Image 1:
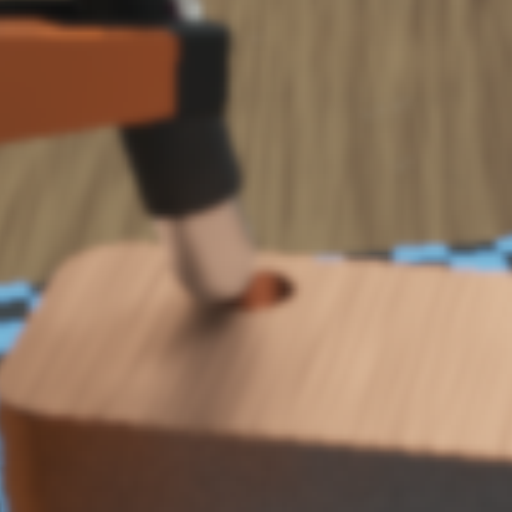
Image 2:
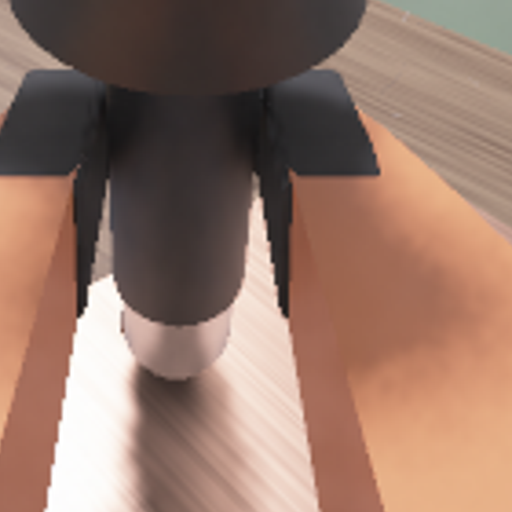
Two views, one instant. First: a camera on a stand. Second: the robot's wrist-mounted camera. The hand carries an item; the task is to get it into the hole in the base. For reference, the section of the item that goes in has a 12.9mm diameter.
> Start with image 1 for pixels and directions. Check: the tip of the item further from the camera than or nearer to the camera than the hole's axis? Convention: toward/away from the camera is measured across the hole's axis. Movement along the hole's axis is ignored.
Nearer

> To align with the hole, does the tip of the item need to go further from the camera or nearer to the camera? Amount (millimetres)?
Further, 3.0 mm

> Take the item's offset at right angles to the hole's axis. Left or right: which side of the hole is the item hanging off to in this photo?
left

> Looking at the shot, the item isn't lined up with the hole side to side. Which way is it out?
Left

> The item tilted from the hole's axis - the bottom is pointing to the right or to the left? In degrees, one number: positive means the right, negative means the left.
+13

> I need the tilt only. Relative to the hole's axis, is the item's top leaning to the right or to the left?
Left
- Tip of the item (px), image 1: (221, 284)
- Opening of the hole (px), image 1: (251, 289)
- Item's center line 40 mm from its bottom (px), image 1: (142, 28)
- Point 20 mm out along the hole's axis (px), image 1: (246, 162)
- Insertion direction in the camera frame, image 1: [0.03, 0.78, 0.63]
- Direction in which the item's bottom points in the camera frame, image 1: [0.26, 0.75, 0.61]
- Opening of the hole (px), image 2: (172, 325)
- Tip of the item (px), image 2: (176, 342)
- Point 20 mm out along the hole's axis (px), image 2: (196, 203)
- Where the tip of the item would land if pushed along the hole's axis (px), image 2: (173, 357)
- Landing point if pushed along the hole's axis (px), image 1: (221, 299)
